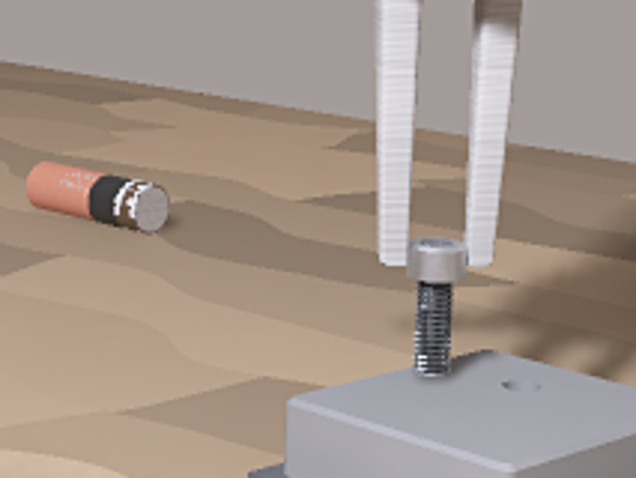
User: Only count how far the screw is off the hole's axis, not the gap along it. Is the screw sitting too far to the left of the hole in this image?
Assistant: Yes

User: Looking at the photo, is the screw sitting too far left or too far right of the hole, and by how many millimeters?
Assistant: Too far left, 23.7 mm
